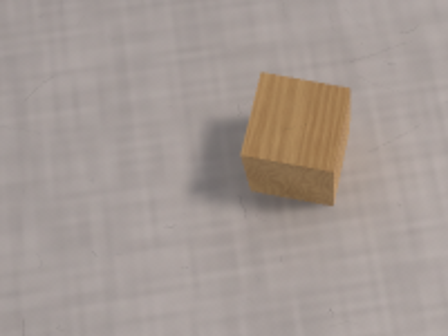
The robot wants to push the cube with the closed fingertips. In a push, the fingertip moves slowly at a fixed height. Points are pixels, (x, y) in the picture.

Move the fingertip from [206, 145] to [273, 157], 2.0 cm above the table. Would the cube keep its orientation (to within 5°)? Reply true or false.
false
